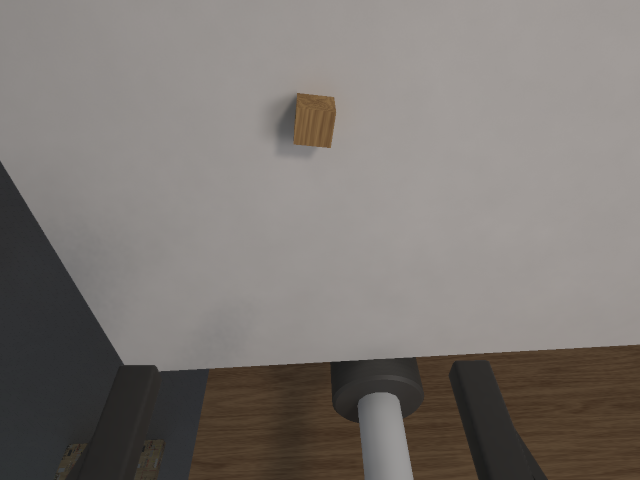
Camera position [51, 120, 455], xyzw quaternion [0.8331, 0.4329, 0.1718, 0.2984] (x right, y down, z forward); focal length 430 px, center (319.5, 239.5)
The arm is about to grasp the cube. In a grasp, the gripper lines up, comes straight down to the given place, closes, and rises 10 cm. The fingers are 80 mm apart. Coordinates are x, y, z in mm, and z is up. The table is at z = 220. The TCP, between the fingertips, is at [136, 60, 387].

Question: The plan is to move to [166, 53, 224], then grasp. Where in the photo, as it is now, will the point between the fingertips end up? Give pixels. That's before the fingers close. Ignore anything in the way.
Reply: [325, 161]

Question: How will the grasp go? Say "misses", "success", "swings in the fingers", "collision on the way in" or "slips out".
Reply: misses

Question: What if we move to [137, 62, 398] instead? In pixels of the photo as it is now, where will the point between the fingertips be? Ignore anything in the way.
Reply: [316, 406]

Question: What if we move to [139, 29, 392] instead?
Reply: [229, 423]

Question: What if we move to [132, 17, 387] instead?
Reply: [187, 409]

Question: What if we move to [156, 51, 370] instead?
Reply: [319, 360]

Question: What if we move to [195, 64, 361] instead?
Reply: [403, 375]

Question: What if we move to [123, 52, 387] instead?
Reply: [255, 358]

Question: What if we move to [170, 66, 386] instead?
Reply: [386, 408]

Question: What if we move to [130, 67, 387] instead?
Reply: [316, 349]
